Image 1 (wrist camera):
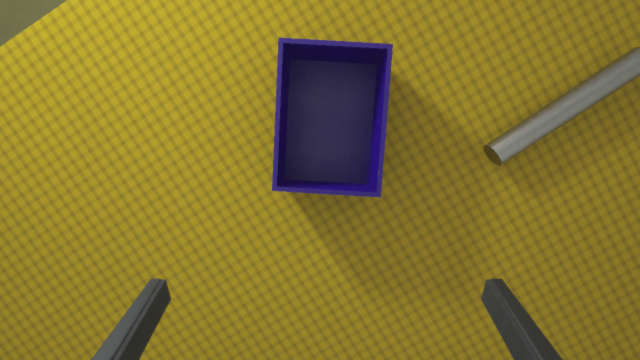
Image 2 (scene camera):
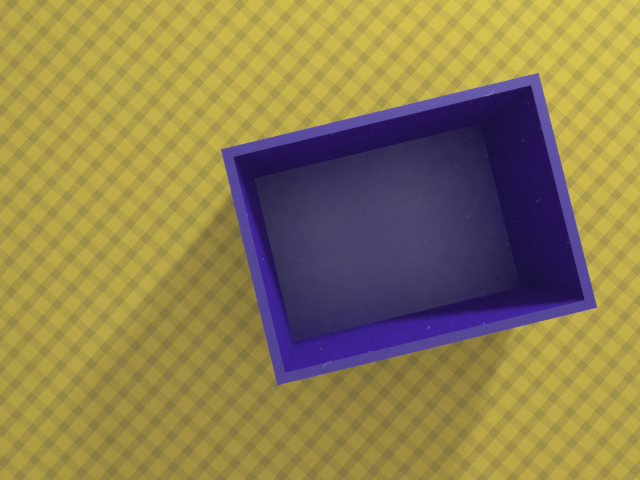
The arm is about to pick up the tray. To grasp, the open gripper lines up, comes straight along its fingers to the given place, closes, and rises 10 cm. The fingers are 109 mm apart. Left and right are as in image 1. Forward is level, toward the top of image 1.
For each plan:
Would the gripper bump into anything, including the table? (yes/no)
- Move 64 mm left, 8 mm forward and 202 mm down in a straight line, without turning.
yes
